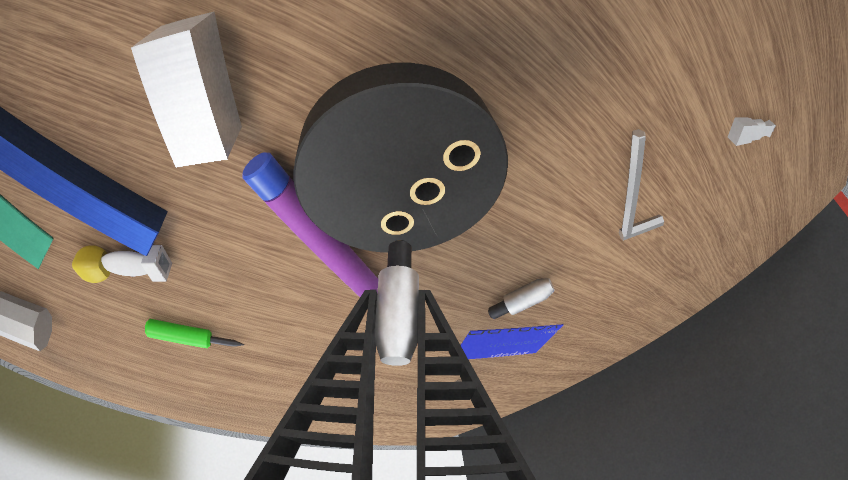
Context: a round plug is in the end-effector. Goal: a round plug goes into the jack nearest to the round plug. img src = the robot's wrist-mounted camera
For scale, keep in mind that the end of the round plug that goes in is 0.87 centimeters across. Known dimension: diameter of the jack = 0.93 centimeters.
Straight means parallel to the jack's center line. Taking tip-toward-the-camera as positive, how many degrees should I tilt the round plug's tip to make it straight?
-3 degrees
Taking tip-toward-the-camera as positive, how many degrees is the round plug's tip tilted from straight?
3 degrees
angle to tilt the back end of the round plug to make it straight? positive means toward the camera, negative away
+3°
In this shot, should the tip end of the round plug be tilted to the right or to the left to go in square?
It should be tilted to the left.
